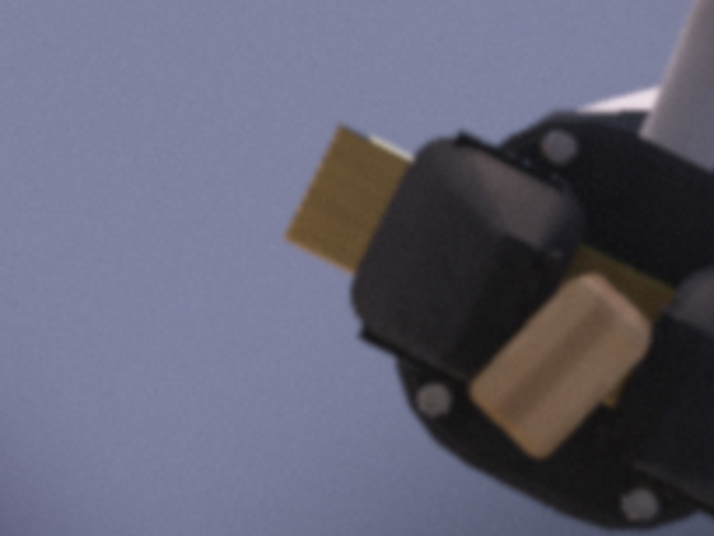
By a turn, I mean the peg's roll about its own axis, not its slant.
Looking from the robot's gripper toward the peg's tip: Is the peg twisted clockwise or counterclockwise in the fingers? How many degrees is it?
counterclockwise, 17 degrees

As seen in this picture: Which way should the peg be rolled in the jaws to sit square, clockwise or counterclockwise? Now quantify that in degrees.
counterclockwise, 17 degrees

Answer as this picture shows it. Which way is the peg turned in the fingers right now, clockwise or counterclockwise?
clockwise

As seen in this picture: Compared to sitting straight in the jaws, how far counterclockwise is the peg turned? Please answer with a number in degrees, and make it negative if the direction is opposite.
-17
